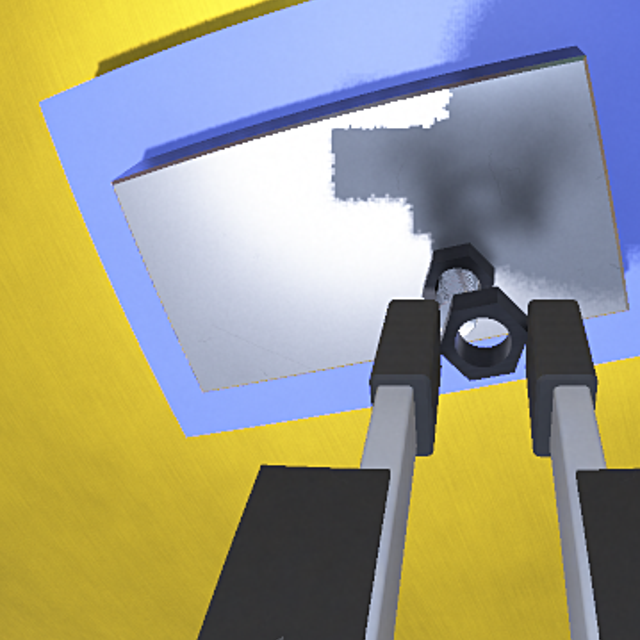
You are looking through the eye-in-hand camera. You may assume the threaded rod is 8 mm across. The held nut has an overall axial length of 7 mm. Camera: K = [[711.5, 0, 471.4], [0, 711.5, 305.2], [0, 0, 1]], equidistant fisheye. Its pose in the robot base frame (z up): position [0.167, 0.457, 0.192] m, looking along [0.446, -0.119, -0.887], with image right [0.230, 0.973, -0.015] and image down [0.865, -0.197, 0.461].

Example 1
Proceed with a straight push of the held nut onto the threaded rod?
No. Shift the held nut 4.9 mm left and 3.9 mm away from the camera. Then push it straight on.

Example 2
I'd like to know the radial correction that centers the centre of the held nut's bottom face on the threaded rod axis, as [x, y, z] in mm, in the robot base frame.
[2.5, -5.8, 0.0]

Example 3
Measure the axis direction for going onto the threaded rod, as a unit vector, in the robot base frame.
[0.00, 0.00, -1.00]

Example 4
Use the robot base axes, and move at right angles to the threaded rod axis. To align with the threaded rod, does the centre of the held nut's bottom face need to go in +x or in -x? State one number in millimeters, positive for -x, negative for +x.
-2.5
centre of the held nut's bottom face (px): [484, 323]
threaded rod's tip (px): [455, 319]
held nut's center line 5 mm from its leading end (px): [483, 337]
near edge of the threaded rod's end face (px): [456, 300]
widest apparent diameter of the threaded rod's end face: 43 px
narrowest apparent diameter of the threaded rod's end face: 37 px
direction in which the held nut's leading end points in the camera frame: [0.04, -0.43, 0.90]
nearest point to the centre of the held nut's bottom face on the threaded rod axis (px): [454, 343]
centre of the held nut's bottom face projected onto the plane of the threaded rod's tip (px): [484, 300]
